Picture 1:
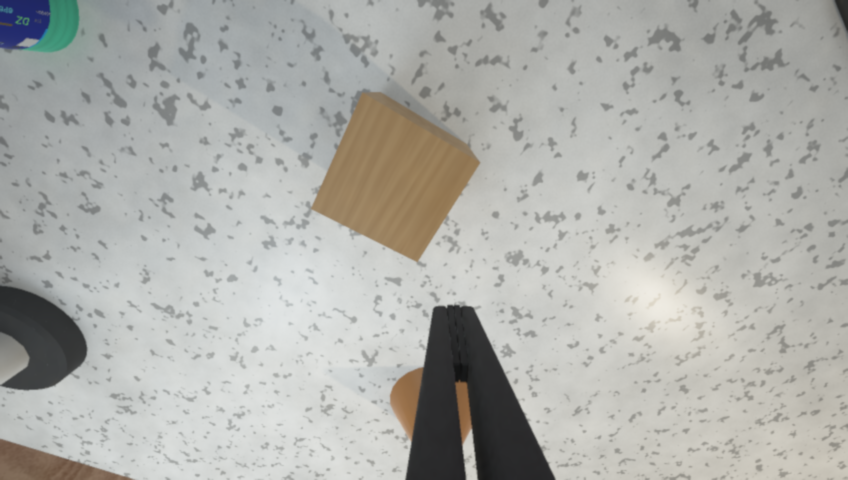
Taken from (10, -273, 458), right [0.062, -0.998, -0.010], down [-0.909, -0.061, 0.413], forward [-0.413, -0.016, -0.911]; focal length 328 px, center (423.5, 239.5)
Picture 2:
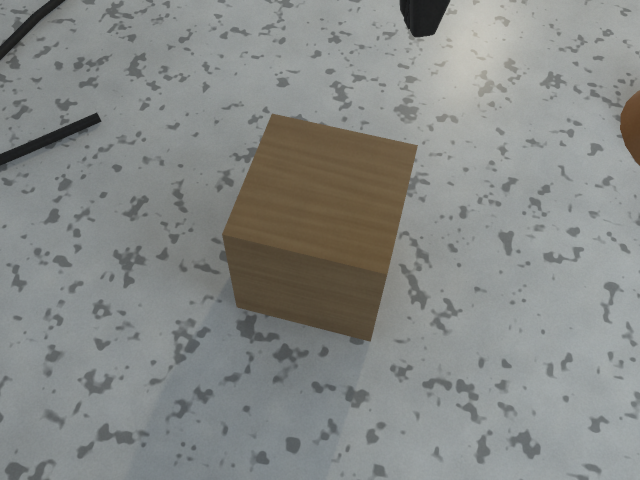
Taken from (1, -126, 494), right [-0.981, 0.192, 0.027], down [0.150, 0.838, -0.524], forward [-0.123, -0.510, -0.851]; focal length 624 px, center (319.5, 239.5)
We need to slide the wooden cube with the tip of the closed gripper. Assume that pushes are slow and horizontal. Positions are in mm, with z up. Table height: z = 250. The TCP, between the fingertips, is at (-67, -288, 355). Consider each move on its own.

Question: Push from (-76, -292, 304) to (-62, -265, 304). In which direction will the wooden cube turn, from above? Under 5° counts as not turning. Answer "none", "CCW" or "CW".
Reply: CW

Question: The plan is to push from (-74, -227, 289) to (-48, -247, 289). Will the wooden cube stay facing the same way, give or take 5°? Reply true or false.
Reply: true

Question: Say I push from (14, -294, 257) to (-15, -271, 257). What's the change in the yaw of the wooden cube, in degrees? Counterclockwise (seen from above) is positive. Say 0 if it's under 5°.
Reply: 0

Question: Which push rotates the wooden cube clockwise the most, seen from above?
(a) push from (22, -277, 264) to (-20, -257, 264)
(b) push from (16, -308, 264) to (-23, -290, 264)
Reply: (b)
